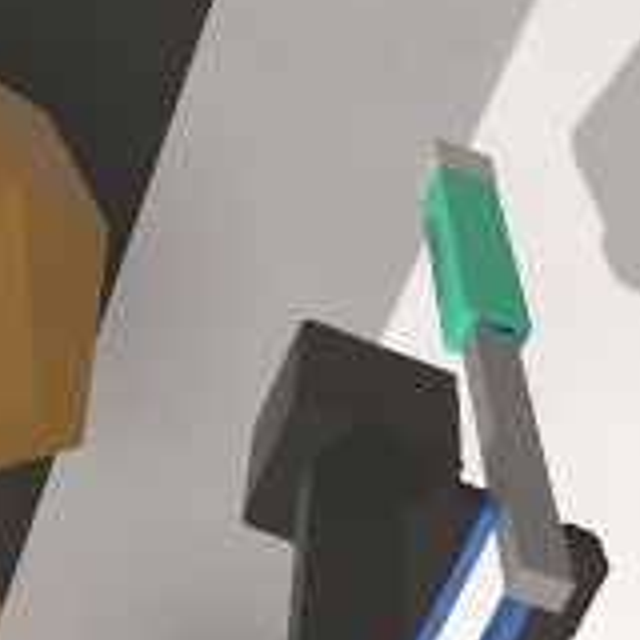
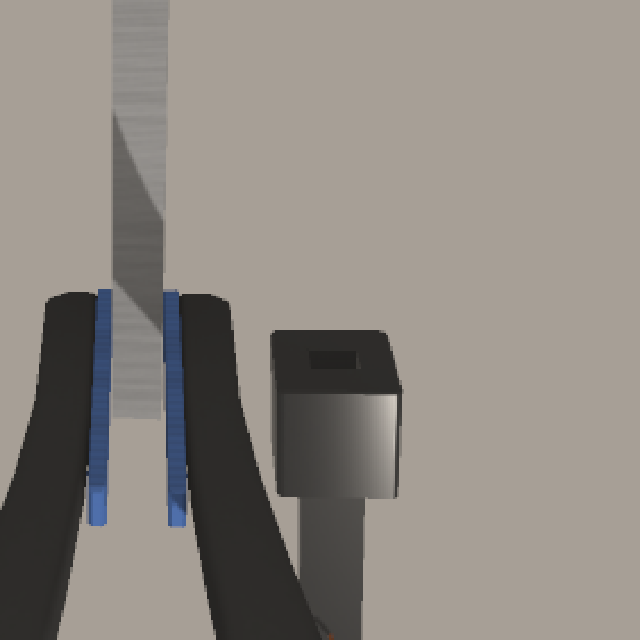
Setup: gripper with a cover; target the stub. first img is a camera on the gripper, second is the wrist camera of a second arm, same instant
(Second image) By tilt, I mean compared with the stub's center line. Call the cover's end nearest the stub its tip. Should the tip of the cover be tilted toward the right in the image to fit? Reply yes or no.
yes

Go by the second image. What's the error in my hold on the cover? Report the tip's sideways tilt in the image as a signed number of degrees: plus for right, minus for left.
-3°

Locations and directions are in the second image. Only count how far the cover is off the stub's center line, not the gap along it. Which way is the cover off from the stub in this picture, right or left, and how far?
Right, 26.5 mm

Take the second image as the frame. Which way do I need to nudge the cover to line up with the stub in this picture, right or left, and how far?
Left, 26.5 mm

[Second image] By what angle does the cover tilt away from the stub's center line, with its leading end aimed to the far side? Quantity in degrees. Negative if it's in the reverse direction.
1

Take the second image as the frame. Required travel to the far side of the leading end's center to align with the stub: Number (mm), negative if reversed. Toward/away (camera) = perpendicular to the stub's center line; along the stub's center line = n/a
-16.1

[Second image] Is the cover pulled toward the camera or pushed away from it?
pushed
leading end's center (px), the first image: (355, 403)
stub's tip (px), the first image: (540, 590)
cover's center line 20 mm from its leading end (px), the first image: (351, 506)
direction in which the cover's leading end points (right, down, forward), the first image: [0.04, -0.39, 0.92]
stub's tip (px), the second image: (137, 408)
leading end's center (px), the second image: (333, 359)
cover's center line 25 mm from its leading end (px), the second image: (331, 503)
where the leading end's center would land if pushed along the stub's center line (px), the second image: (334, 349)
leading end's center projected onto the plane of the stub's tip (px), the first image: (354, 396)

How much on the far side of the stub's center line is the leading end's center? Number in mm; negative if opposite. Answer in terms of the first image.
-26.3

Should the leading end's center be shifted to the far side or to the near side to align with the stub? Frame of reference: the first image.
far side

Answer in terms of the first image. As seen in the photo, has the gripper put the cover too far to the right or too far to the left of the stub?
It has put it too far to the left.
